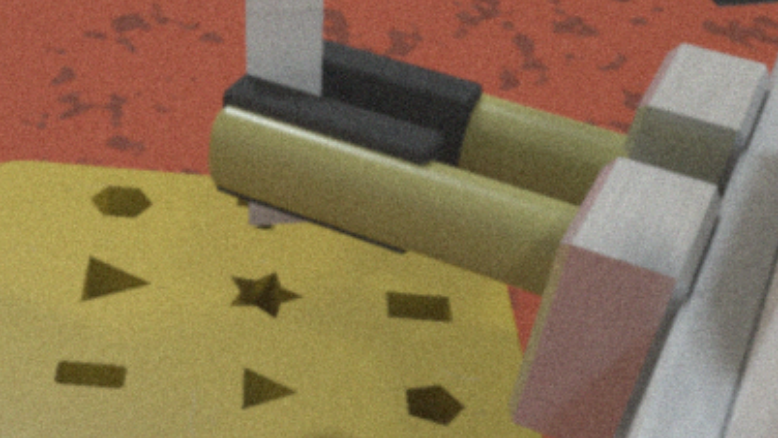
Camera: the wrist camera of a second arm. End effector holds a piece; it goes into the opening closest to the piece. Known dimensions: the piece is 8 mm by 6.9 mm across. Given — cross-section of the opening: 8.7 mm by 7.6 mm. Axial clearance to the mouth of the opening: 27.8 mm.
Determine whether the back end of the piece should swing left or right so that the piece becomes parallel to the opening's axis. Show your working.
Tip at [281, 215]
20 mm back along its center line: [282, 58]
If it were straight, that would be at [302, 60]
The difference has a component of 20.5 px left
At about 9.27 px/mm, that's 20.5 / 9.27 = 2.2 mm
Its back end leans asin(2.2 / 20) = 6° that way, so its tip points right
Answer: Right
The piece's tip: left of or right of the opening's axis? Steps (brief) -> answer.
Tip at [281, 215], opening at [261, 389]
Gap along the axis ≈ 27.8 mm
Pushed straight in, it lands at [257, 388]
Its miss has a component of 4.7 px left
Scale that way ≈ 7.46 px/mm
Offset = 4.7 / 7.46 = 0.6 mm
Answer: Left
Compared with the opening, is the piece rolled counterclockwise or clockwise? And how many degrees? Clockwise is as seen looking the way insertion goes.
26° clockwise
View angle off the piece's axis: 57°
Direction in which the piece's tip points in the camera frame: [0.05, 0.76, 0.65]
